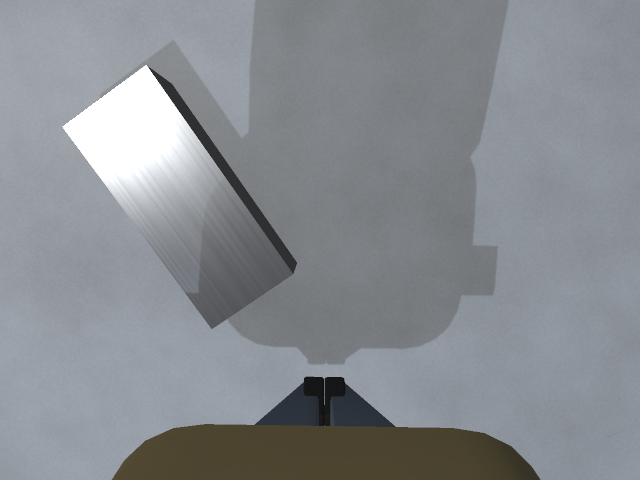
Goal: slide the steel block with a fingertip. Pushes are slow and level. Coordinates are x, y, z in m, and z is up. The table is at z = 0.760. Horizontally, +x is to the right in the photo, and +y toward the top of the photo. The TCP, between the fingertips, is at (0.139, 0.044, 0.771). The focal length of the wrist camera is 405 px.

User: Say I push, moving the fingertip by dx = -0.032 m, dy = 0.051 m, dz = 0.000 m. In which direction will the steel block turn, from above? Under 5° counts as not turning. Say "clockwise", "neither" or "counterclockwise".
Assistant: neither

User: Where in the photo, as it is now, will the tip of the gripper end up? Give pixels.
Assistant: (230, 244)
